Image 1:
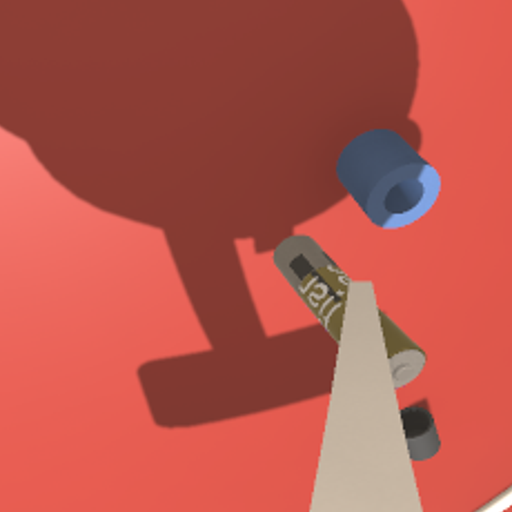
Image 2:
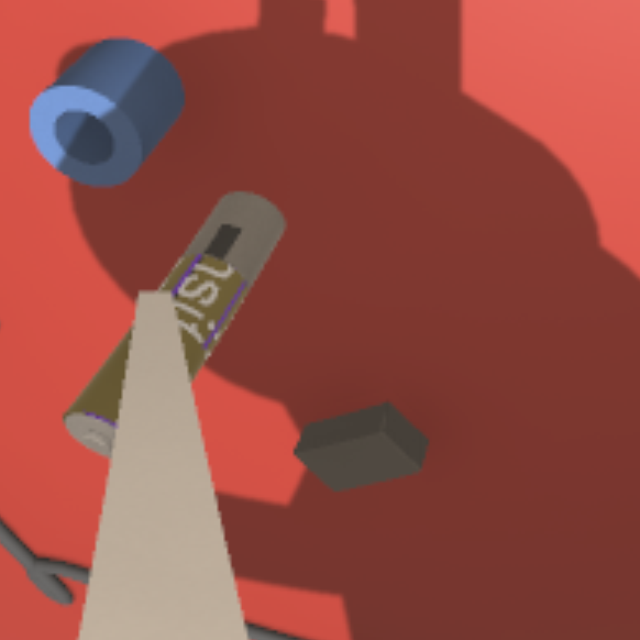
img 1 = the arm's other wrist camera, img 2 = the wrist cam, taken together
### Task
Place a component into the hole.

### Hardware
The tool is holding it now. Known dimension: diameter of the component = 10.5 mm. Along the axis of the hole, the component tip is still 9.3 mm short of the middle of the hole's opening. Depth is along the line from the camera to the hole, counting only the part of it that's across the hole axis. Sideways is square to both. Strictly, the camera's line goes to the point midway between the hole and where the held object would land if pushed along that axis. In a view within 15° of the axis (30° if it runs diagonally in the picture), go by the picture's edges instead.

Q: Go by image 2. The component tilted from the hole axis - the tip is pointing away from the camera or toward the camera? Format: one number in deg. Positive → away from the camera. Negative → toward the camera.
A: -8.4
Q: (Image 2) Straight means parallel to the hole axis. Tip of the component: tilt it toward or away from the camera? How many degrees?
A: Away, 8.4°
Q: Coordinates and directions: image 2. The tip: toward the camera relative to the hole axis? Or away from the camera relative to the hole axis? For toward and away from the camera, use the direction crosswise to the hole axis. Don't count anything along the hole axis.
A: toward
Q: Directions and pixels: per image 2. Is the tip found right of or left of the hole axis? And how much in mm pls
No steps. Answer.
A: 28.5 mm right
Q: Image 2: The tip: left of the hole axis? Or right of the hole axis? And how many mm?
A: 28.5 mm right
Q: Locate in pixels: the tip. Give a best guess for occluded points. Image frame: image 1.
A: [294, 252]
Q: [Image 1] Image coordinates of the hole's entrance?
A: [404, 196]
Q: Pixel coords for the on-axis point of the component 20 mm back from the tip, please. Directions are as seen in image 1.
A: [336, 300]
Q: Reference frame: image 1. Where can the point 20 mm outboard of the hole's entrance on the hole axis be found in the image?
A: [446, 241]
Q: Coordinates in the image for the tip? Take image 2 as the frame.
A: [252, 215]
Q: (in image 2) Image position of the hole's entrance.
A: [83, 137]
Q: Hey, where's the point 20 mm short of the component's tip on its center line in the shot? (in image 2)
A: [192, 308]
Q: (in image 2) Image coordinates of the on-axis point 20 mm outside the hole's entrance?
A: [22, 201]
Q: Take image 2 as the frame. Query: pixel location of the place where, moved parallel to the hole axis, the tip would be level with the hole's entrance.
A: [271, 180]
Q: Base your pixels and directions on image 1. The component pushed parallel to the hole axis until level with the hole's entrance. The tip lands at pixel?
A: [281, 228]
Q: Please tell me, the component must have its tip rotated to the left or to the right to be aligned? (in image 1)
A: To the right.
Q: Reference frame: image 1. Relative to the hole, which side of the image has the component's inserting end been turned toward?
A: Left
